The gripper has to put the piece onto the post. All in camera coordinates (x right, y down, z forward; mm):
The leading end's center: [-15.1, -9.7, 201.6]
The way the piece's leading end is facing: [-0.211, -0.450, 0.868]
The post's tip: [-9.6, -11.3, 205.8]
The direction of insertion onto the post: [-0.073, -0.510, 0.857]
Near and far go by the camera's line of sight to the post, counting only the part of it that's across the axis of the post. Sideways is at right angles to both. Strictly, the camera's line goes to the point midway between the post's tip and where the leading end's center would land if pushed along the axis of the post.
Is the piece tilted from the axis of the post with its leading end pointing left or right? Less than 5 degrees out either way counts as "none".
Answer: Left
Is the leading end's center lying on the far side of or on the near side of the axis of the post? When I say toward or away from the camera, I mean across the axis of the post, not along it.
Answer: Near side
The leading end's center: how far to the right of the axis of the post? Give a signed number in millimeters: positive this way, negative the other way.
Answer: -6
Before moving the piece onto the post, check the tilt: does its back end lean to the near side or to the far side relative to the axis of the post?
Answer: Near side
